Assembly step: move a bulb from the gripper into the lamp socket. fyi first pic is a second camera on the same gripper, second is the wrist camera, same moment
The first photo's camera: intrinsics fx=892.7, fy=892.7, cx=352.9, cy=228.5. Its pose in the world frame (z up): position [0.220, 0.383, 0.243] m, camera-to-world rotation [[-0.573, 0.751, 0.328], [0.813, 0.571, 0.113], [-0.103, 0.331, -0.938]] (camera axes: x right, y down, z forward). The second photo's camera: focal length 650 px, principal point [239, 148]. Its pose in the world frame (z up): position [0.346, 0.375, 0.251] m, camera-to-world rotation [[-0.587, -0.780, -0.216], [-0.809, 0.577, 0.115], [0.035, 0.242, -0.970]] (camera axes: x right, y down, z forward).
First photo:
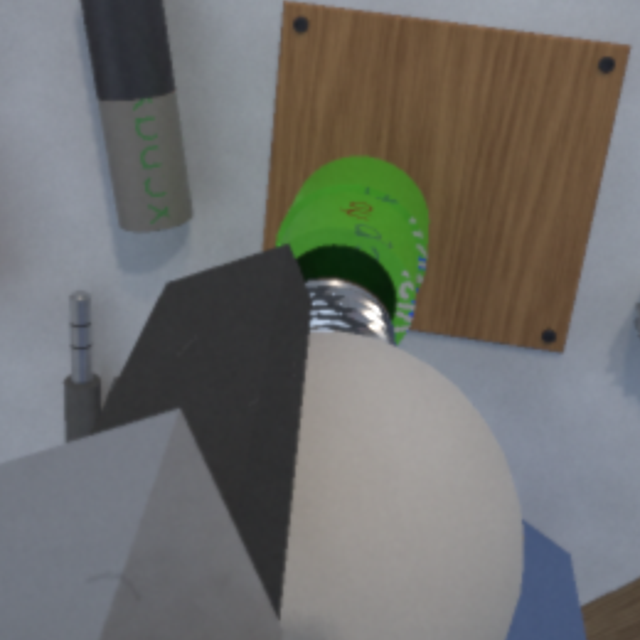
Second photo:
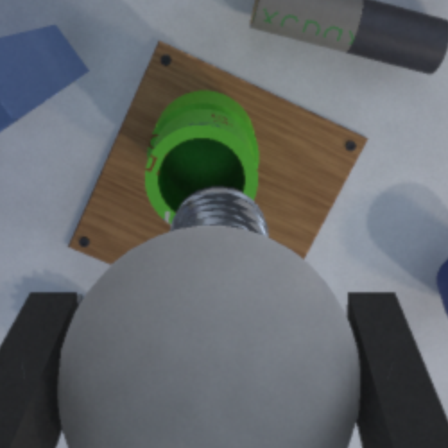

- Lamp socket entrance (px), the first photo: [337, 300]
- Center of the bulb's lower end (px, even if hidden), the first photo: [328, 337]
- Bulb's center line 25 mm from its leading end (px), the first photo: [324, 405]
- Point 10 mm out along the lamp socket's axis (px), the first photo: [332, 318]
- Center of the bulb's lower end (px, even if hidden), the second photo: [219, 229]
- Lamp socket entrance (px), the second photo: [201, 180]
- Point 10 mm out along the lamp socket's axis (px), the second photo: [200, 190]
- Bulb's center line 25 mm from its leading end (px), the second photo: [216, 279]
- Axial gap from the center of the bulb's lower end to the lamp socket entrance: 32 mm
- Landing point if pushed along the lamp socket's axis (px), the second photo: [219, 192]
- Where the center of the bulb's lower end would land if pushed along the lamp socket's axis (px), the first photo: [346, 274]
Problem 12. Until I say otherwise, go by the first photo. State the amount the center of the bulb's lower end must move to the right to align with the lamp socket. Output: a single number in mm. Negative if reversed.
0
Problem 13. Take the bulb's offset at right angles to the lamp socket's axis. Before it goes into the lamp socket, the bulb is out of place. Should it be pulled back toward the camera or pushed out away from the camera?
Pushed out
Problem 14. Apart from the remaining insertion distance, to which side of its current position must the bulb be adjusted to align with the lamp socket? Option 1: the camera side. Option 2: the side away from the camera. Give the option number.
2
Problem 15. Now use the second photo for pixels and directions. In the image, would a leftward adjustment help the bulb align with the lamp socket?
Yes
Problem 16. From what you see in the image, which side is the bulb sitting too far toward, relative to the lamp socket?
The right
